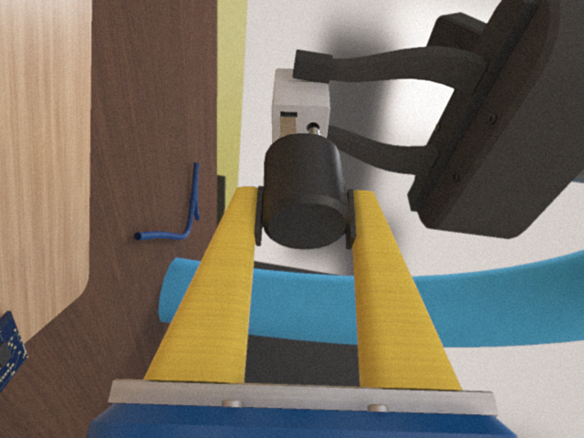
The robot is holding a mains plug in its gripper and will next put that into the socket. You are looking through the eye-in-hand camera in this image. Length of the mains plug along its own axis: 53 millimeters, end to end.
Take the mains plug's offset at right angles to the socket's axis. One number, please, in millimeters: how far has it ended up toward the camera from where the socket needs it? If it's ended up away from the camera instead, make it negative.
+4.9 mm
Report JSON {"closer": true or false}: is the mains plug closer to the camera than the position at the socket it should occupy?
{"closer": true}
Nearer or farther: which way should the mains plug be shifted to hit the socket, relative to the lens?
Farther
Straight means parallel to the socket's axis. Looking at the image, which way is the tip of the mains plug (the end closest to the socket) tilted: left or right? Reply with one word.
left
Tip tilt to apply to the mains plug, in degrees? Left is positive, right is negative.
-3°
